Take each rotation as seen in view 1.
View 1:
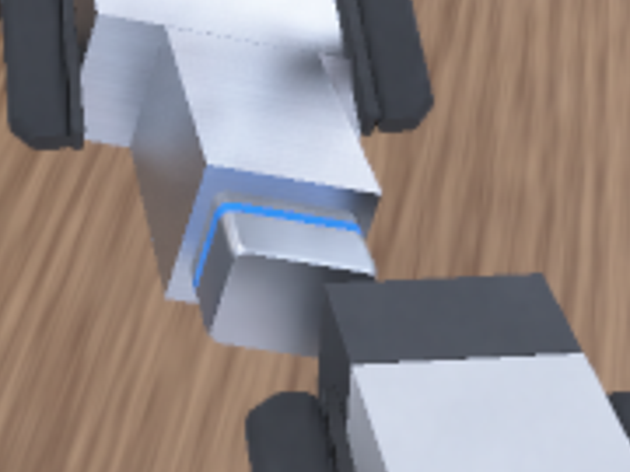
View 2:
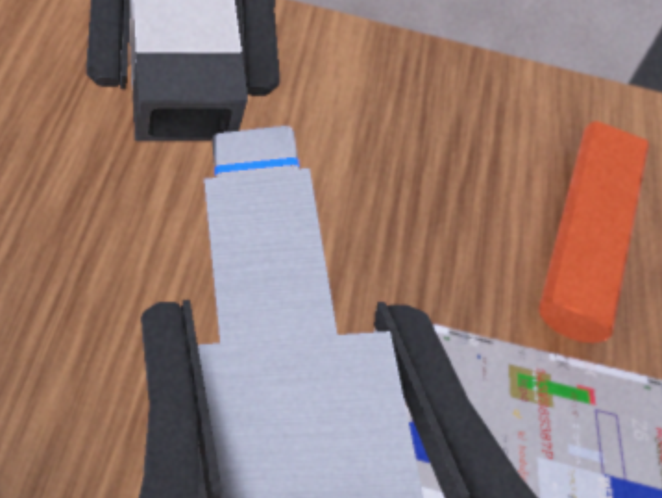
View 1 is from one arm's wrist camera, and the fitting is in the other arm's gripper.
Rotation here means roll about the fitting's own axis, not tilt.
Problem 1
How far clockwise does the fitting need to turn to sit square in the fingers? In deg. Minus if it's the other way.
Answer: -15
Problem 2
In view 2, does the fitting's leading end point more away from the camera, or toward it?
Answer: Away
